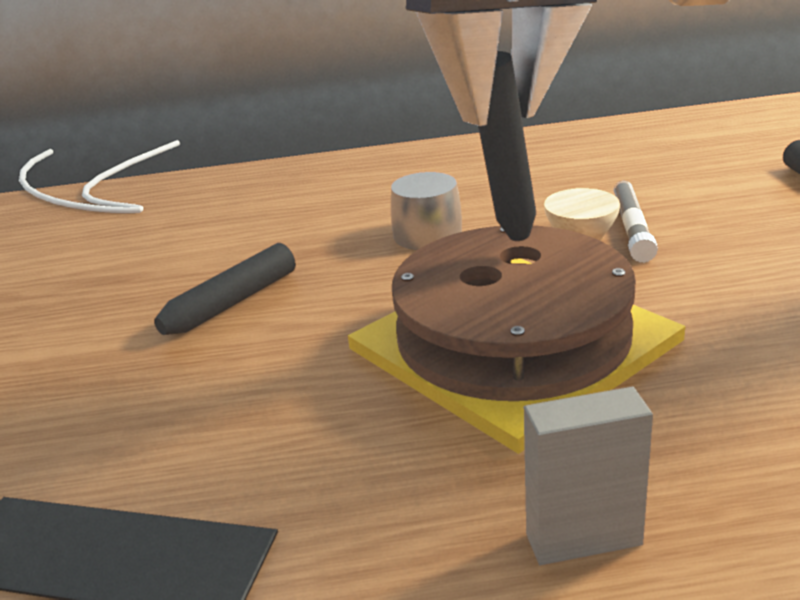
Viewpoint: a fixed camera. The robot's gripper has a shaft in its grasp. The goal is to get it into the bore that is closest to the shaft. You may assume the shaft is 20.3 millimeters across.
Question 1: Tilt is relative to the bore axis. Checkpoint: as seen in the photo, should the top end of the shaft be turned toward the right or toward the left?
right
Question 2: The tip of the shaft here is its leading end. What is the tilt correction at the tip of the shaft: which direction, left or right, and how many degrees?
Left, 7°
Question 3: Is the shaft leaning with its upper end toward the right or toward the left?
Its upper end is leaning toward the left.
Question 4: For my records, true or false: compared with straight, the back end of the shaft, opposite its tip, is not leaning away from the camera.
True
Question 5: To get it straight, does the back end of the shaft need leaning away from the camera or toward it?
Away from the camera
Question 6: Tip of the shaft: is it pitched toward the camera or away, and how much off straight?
Away, 7°
